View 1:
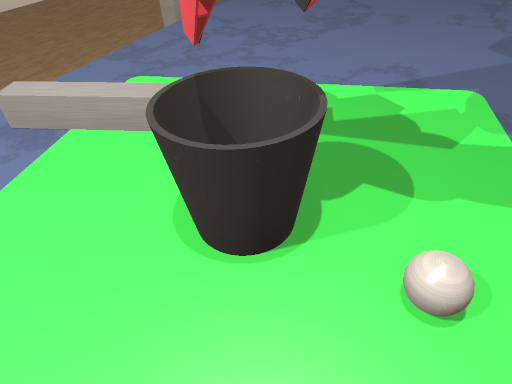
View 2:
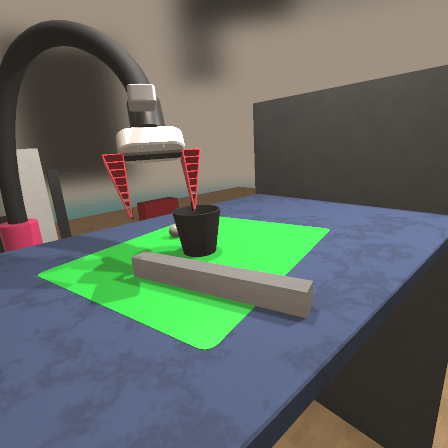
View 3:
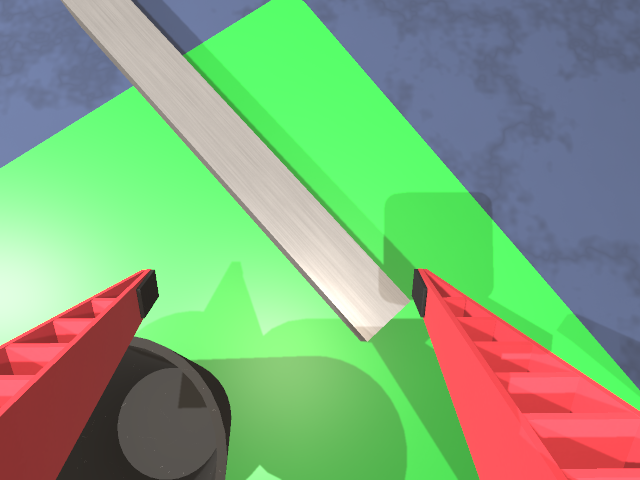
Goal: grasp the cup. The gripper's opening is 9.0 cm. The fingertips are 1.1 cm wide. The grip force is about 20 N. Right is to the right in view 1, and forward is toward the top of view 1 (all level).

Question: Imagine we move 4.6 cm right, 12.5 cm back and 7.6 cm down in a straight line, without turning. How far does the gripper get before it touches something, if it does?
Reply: About 2.1 cm
